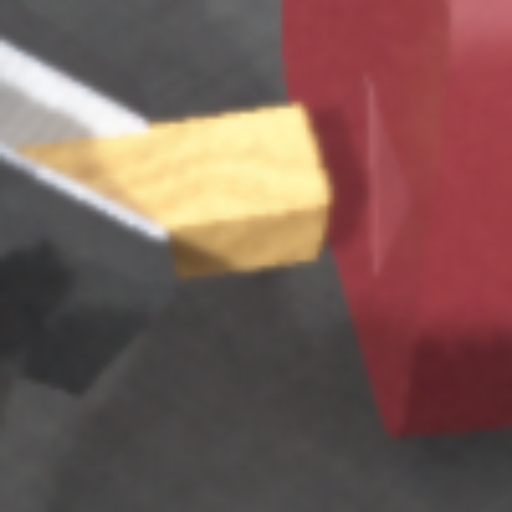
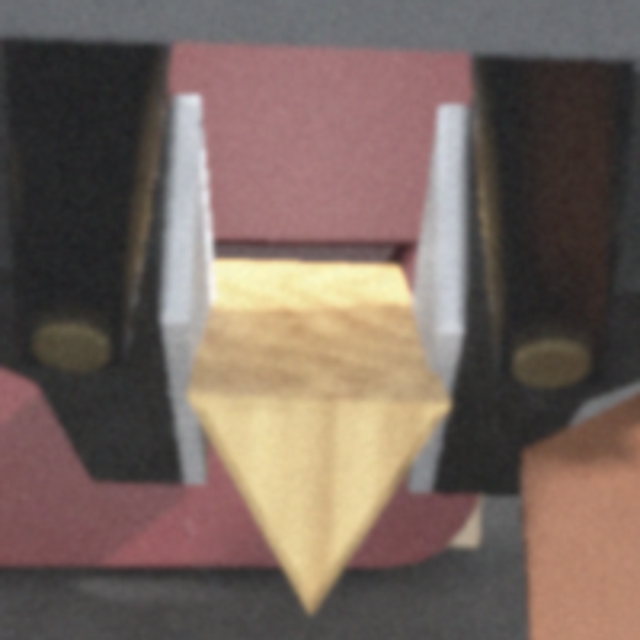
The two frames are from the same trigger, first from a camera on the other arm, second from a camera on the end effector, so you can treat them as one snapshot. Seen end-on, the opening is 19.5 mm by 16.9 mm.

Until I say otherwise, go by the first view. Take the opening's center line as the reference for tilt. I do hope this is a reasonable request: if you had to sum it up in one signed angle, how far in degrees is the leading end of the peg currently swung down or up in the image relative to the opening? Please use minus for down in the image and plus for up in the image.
+4.5°

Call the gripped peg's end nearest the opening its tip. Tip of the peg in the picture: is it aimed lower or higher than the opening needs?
higher

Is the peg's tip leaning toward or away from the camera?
It's leaning toward the camera.

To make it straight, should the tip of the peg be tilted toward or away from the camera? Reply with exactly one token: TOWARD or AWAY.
AWAY
